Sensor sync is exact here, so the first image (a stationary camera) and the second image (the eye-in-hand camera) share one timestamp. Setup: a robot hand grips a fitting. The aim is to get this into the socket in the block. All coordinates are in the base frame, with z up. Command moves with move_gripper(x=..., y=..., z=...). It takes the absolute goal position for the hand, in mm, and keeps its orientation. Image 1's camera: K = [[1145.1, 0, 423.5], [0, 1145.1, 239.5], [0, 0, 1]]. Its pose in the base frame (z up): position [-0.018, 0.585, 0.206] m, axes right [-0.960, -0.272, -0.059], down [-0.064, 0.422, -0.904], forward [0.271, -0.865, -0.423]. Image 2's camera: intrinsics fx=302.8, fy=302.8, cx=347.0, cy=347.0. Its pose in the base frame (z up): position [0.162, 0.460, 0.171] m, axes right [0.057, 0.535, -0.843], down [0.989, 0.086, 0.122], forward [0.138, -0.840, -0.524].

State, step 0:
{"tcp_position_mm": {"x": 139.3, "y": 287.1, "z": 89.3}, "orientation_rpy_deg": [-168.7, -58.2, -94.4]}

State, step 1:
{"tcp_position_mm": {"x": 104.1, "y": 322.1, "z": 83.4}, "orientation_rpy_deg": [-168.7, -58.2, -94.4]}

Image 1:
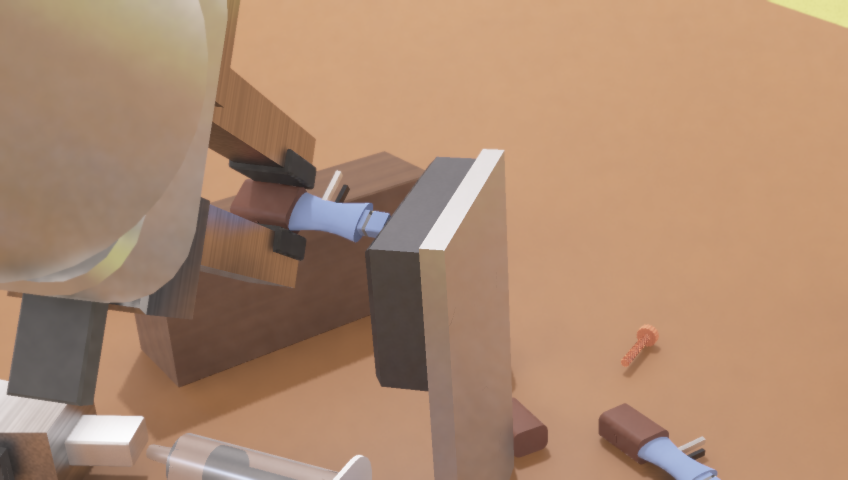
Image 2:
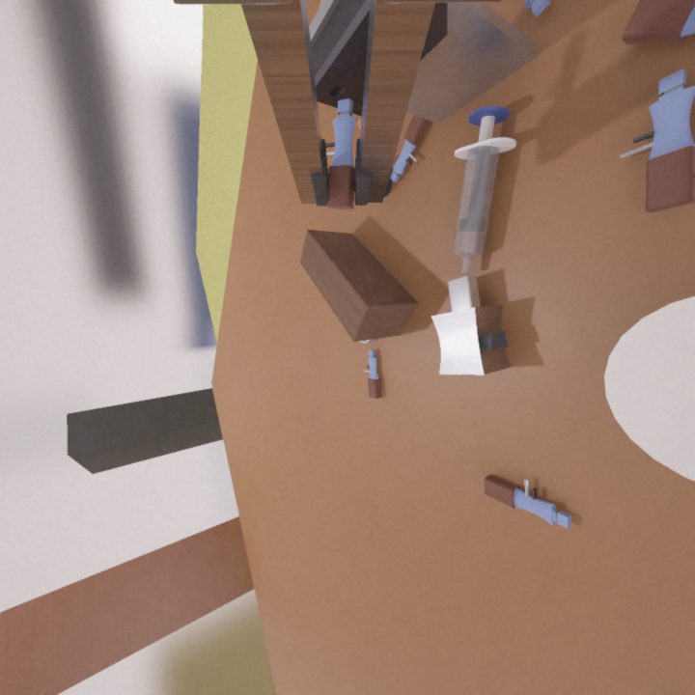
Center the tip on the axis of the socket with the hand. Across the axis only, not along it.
move_gripper(x=104.1, y=315.9, z=84.0)

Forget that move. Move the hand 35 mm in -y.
move_gripper(x=104.1, y=287.1, z=83.4)
